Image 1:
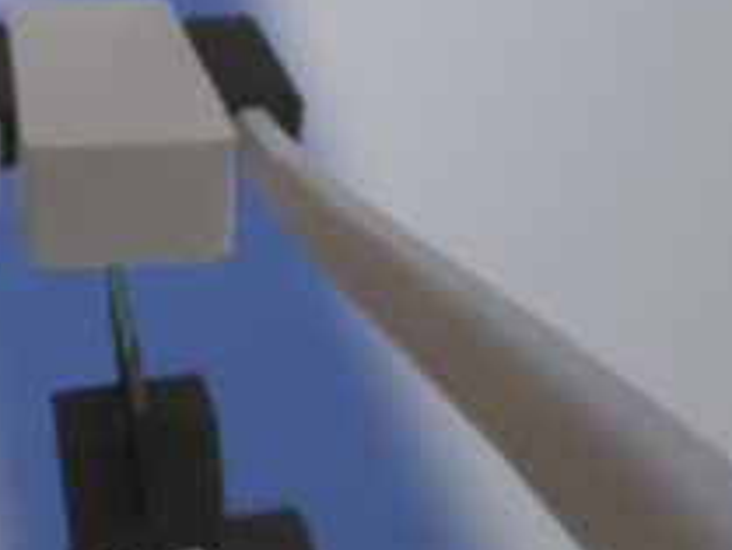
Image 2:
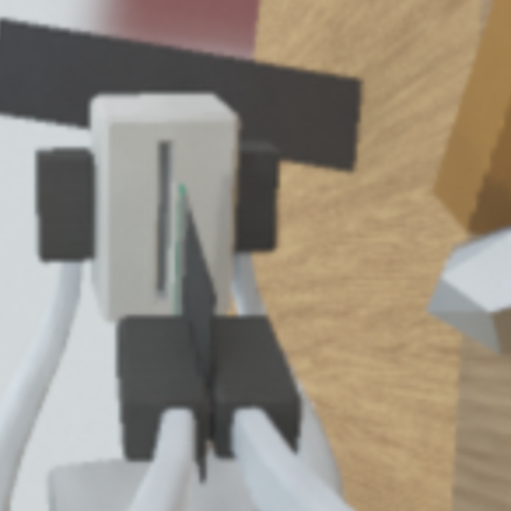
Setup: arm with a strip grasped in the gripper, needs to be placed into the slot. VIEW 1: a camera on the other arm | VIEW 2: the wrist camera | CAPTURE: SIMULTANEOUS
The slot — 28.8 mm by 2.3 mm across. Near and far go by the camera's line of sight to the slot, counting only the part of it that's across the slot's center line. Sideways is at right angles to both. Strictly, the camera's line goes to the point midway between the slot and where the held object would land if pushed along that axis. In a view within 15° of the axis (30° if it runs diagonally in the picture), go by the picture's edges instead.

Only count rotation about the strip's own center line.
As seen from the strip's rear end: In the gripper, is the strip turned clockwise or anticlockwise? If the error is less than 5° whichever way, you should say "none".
none
